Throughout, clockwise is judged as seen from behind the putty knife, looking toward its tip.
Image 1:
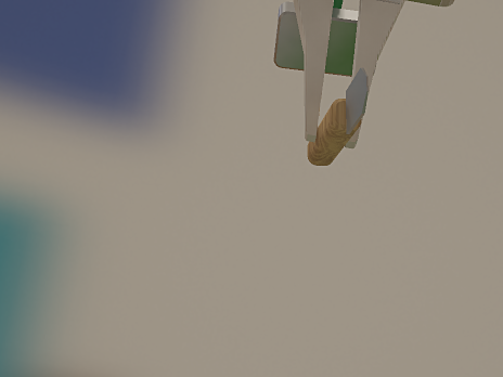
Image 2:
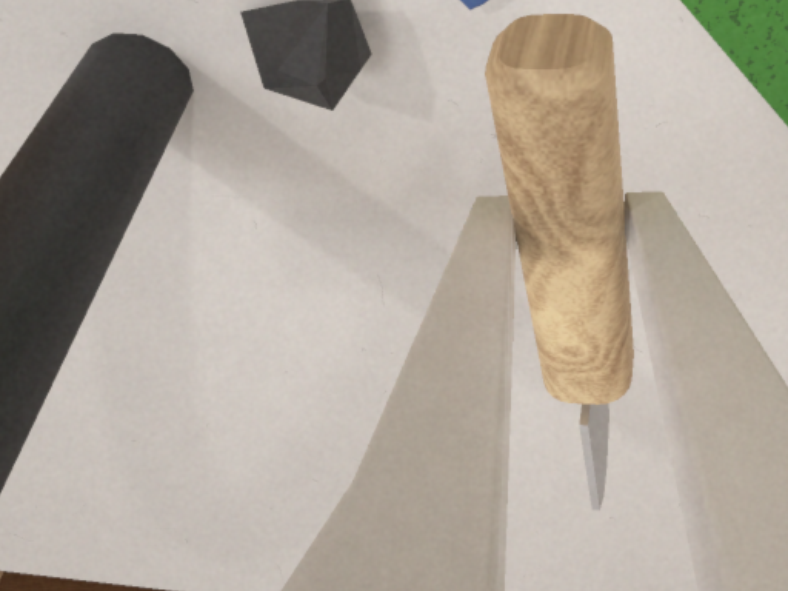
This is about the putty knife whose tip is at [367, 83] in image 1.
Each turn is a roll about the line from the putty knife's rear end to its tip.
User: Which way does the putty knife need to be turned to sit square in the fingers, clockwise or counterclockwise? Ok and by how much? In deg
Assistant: 9 degrees counterclockwise
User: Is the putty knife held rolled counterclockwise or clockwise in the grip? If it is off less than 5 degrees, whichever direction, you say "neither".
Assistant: clockwise
